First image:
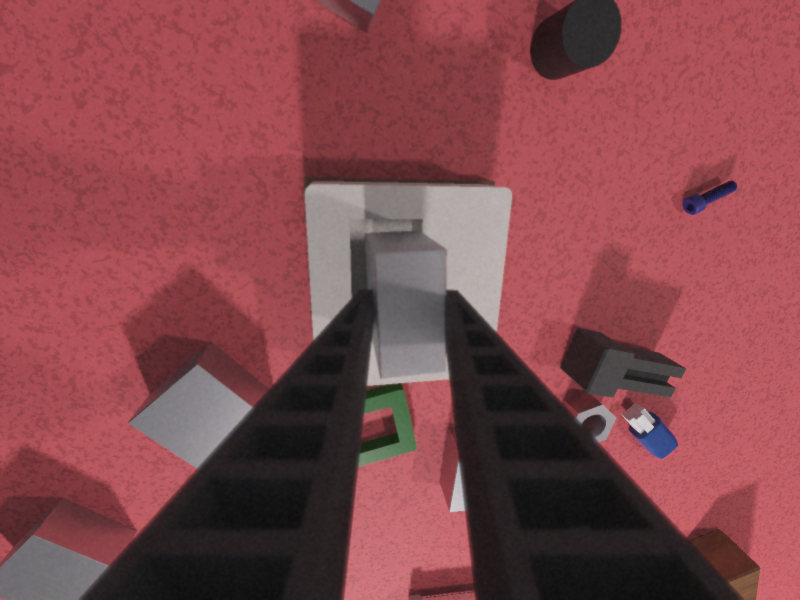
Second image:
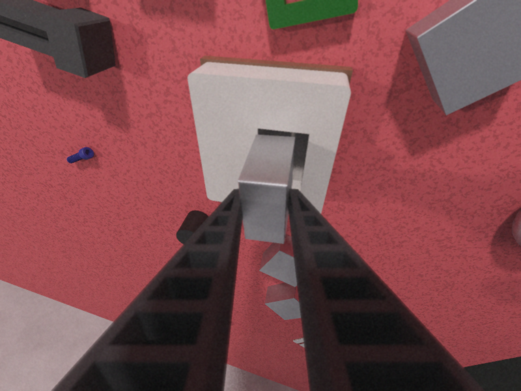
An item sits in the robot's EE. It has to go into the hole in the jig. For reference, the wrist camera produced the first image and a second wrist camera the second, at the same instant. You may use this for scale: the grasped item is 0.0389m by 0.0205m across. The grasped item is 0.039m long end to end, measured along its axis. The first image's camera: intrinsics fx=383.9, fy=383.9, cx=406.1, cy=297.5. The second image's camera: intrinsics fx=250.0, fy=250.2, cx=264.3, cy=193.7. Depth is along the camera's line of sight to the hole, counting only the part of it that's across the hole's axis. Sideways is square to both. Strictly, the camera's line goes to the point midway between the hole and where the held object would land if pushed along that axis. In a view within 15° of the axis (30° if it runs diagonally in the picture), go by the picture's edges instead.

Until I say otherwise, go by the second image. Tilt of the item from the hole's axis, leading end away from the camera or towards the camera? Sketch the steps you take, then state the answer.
If it were straight, the item would be seen about 35° from end-on
It's seen about 37° from end-on
Its back end leans 37 - 35 = 2° away from the camera, so its leading end points towards the camera
So: towards
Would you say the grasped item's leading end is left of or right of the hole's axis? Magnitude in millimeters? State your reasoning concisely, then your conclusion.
Leading end at (275, 165), hole at (280, 167)
Gap along the axis ≈ 0.9 mm
Pushed straight in, it lands at (275, 164)
Its miss has a component of 5.3 px left
Scale that way ≈ 1.73 px/mm
Offset = 5.3 / 1.73 = 3.1 mm
So: left, 3.1 mm
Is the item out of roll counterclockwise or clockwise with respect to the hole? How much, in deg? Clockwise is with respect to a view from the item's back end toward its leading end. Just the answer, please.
counterclockwise, 3°
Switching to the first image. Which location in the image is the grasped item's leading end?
(393, 281)
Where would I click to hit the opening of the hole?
(386, 278)
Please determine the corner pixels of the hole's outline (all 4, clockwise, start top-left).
(349, 218), (422, 218), (418, 330), (352, 333)
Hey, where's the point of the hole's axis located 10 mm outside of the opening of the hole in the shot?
(390, 286)
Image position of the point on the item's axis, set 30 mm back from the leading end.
(407, 306)
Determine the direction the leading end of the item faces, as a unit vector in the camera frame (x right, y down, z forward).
[-0.17, -0.30, 0.94]
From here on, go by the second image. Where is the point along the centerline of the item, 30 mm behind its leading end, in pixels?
(266, 201)
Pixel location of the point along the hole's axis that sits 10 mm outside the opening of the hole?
(277, 177)
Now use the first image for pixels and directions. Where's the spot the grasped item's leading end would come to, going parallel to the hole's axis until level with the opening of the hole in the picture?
(393, 281)
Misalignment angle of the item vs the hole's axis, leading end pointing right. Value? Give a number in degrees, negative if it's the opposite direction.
0
